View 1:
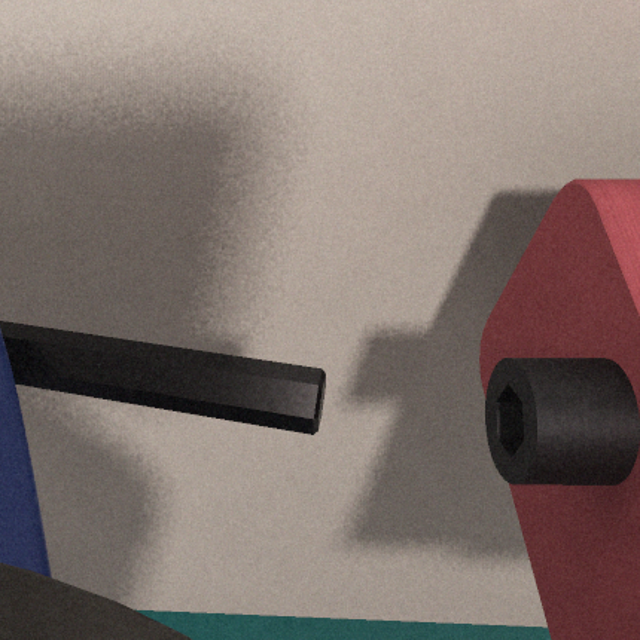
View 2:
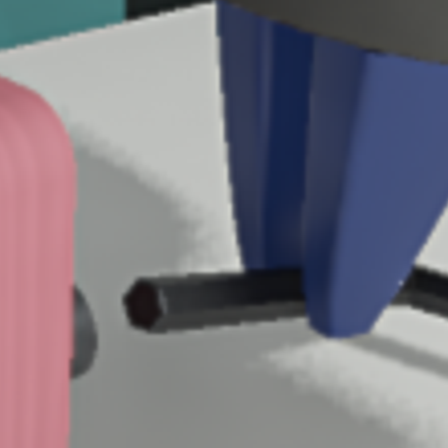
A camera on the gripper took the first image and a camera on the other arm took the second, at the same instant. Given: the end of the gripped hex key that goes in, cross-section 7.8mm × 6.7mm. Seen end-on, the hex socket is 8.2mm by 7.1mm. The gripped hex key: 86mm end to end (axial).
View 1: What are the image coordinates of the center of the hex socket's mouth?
(509, 420)
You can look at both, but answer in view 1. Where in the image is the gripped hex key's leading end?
(322, 402)
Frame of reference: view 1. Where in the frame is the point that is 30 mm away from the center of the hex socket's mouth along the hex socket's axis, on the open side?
(234, 418)
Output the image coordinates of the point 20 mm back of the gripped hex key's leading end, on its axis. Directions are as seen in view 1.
(153, 375)
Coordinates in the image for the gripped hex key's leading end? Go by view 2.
(142, 306)
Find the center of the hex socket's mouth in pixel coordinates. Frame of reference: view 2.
(59, 324)
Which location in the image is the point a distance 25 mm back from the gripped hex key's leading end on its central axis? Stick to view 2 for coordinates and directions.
(234, 298)
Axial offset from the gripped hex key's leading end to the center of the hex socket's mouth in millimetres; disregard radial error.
19.1 mm
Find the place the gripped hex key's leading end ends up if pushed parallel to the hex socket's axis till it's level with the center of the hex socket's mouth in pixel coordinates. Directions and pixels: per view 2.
(40, 345)
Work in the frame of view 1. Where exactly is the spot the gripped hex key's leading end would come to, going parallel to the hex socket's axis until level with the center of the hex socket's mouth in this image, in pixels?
(490, 403)
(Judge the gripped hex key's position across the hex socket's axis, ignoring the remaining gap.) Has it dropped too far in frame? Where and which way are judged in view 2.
Yes
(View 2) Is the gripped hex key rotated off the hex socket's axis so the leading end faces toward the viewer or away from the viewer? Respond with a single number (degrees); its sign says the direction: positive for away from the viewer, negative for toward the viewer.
-17
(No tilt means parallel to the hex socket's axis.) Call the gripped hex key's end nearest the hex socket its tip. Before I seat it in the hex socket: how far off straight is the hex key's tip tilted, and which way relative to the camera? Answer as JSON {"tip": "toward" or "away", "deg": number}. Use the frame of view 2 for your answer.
{"tip": "toward", "deg": 17}
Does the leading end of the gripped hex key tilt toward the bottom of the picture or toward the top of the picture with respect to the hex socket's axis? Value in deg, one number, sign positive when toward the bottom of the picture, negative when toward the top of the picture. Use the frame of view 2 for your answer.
-8
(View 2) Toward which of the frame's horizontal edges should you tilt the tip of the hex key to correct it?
Toward the bottom edge
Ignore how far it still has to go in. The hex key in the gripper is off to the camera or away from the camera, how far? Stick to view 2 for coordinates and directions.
Away from the camera, 5.2 mm.
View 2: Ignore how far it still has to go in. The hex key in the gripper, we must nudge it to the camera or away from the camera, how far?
To the camera, 5.2 mm.
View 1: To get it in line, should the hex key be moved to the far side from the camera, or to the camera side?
To the camera side, 5.0 mm.
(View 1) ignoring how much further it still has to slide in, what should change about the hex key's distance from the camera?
make it closer
